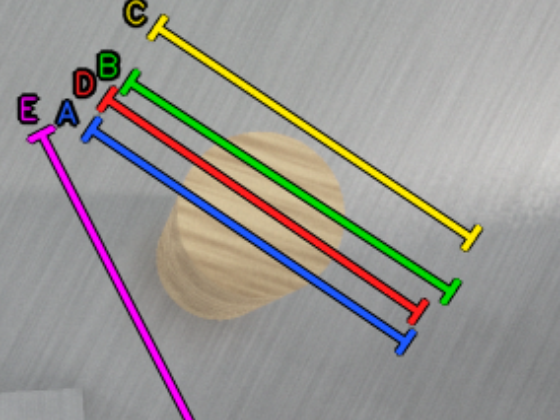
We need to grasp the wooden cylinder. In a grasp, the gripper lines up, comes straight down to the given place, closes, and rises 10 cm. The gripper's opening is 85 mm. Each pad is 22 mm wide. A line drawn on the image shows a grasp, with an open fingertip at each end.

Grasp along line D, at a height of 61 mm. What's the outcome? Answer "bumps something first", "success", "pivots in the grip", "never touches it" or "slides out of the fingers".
success
